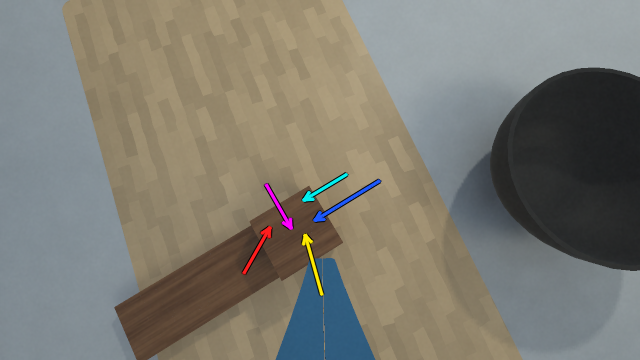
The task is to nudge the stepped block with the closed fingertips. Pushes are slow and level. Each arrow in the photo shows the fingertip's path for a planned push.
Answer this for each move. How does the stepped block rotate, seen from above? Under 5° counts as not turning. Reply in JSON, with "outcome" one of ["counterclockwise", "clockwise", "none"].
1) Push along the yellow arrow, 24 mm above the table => {"outcome": "counterclockwise"}
